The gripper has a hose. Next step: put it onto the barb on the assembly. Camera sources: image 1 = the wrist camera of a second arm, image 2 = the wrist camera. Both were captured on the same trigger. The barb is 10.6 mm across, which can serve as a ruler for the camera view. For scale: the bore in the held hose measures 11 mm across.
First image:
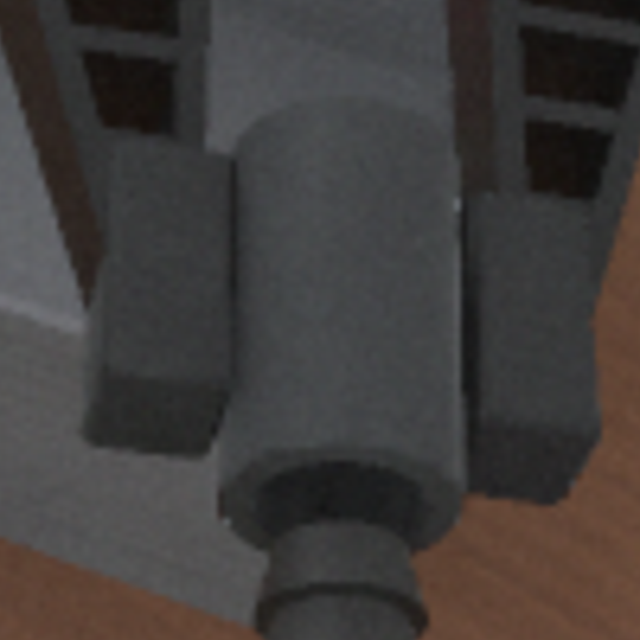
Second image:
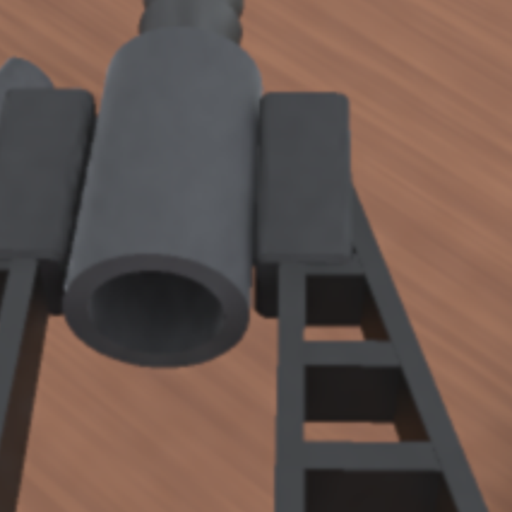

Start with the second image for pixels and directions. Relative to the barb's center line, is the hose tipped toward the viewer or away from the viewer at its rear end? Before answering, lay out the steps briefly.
Leading end at [184, 83]
20 mm back along its center line: [164, 250]
If it were straight, that would be at [167, 244]
The difference has a component of 5.9 px away from the viewer
At about 7.94 px/mm, that's 5.9 / 7.94 = 0.7 mm
Its rear end leans asin(0.7 / 20) = 2° that way, so its leading end points toward the viewer
So: away
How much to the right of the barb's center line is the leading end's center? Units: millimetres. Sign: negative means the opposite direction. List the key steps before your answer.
Leading end at [184, 83], barb at [187, 61]
Gap along the axis ≈ 3.1 mm
Pushed straight on, it lands at [187, 61]
Its miss has a component of 0.1 px to the left
Scale that way ≈ 10.15 px/mm
Offset = 0.1 / 10.15 = 0.0 mm
So: 0.0
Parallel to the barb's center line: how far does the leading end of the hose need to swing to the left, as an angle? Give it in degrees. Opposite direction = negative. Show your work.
Leading end at [184, 83]
20 mm back along its center line: [164, 250]
If it were straight, that would be at [167, 244]
The difference has a component of 2.8 px to the left
At about 11.89 px/mm, that's 2.8 / 11.89 = 0.2 mm
Its rear end leans asin(0.2 / 20) = 1° that way, so its leading end points to the right
So: +1
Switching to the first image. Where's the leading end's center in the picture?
[340, 508]
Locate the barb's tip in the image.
[340, 553]
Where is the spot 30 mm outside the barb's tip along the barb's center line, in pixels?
[340, 152]
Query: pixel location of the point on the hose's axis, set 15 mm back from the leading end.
[342, 307]
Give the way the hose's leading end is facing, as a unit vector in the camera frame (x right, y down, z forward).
[-0.01, 0.90, -0.44]
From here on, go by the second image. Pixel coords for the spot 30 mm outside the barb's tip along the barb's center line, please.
[160, 312]
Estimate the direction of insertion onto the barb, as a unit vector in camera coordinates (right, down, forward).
[0.00, -0.59, 0.81]
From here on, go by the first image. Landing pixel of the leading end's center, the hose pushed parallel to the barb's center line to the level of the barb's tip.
[340, 553]
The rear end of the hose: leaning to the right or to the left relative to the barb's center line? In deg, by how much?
0°
